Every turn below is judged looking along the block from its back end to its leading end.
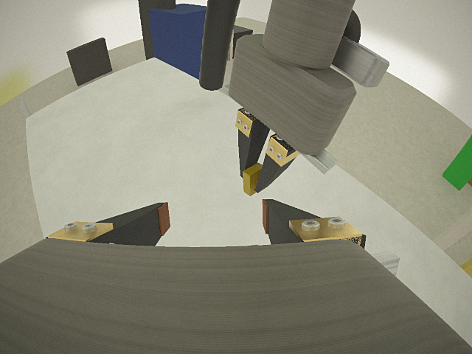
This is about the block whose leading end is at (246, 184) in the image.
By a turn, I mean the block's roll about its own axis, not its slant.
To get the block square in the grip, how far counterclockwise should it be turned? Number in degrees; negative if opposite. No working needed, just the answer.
+18.6

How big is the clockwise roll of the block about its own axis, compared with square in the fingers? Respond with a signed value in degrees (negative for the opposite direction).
+18.6
